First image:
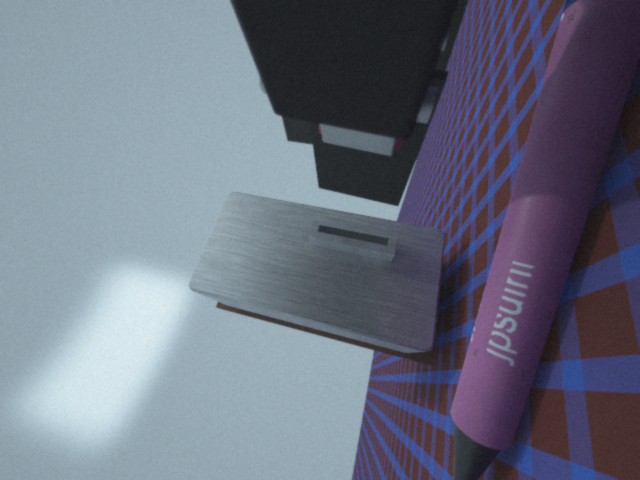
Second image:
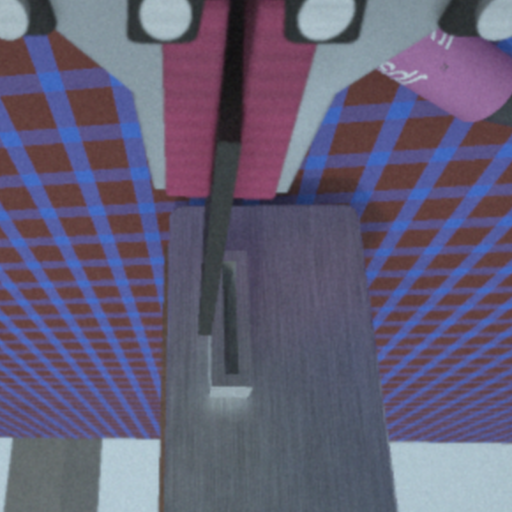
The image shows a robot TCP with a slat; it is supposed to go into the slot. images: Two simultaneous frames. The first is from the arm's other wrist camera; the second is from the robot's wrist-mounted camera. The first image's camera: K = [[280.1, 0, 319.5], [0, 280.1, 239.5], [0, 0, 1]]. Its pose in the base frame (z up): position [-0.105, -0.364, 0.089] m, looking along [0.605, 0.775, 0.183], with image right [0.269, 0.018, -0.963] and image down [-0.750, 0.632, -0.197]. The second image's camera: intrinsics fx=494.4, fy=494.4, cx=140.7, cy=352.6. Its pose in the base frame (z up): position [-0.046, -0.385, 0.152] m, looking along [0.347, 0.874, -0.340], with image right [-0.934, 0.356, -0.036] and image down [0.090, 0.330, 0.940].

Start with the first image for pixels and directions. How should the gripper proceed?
Twist the slat 2.9 degrees anticlockwise, as seen from its tail end. Move the slat 2 mm to the left and 7 mm toward the viewer. Then guide it straight in.
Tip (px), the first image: (358, 194)
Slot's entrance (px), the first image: (352, 234)
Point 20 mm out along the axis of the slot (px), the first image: (353, 213)
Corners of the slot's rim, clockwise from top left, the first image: (319, 224), (389, 238), (387, 245), (317, 231)
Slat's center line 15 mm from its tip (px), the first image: (360, 170)
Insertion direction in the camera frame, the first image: [0.10, 0.38, 0.92]
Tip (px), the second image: (207, 270)
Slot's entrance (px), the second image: (230, 315)
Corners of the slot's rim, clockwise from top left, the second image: (222, 261), (235, 261), (238, 374), (224, 373)
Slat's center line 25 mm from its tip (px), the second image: (216, 192)
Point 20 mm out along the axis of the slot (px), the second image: (239, 277)
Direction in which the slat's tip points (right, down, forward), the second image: [0.07, 0.37, 0.93]
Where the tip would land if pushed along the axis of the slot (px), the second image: (202, 313)
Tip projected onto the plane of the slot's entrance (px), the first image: (356, 220)
